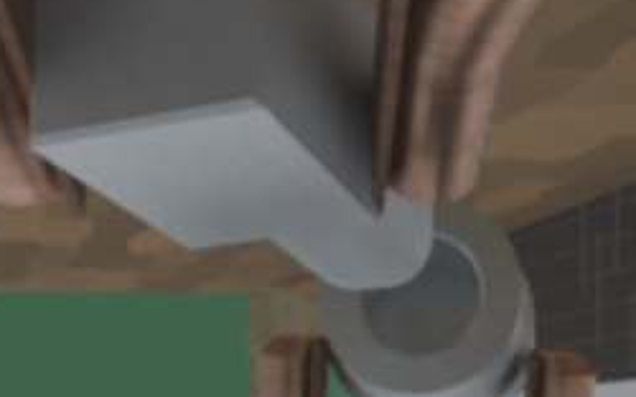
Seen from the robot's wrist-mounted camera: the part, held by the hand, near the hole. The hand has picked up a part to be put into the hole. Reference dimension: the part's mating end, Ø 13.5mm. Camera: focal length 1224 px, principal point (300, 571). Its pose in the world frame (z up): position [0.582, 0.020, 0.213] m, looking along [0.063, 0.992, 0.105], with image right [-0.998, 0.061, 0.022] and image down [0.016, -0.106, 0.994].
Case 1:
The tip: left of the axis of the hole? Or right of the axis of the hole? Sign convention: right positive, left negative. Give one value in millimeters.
-1.5

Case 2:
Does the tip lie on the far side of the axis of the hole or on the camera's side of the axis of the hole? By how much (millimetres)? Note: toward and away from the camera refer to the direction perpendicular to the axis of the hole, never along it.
0.5 mm to the far side

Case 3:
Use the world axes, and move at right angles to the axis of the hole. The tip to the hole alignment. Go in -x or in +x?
-x

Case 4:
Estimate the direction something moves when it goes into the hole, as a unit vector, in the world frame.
[-0.12, 0.98, 0.17]

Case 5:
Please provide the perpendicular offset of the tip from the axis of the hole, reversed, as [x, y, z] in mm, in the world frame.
[-1.6, -0.2, 0.1]

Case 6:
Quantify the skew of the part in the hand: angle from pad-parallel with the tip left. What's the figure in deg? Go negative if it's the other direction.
-20

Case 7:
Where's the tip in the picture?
(388, 242)

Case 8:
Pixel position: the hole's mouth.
(419, 293)

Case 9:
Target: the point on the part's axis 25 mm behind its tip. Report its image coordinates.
(299, 155)

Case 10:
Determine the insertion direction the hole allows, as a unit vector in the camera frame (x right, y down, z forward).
[0.18, 0.07, 0.98]

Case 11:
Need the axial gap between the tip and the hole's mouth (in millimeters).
17.7

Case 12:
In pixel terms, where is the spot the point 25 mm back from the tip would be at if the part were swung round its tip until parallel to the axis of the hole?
(354, 140)

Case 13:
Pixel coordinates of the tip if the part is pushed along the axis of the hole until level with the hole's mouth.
(404, 293)
